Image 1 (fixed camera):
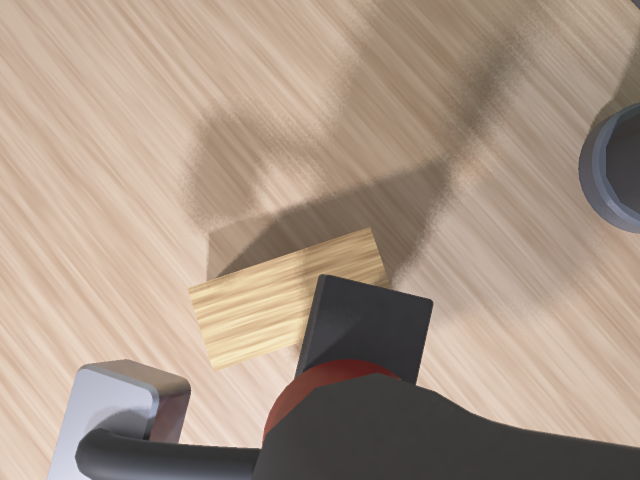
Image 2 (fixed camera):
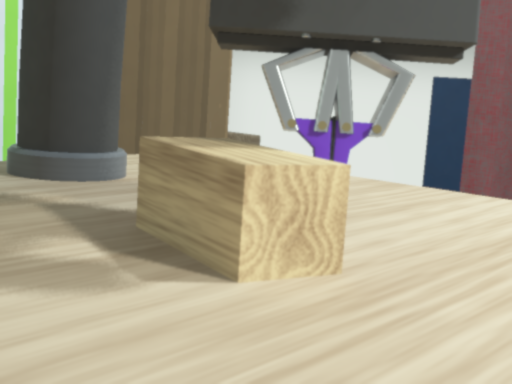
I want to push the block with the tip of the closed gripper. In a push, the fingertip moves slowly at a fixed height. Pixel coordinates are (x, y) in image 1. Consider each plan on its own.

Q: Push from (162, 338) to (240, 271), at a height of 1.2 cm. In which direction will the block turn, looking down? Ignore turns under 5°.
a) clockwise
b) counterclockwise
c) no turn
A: a

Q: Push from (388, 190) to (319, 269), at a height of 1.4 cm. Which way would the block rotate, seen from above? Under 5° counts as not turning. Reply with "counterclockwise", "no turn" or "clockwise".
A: clockwise

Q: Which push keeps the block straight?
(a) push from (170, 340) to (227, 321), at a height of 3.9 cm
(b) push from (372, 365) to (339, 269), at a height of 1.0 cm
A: (a)
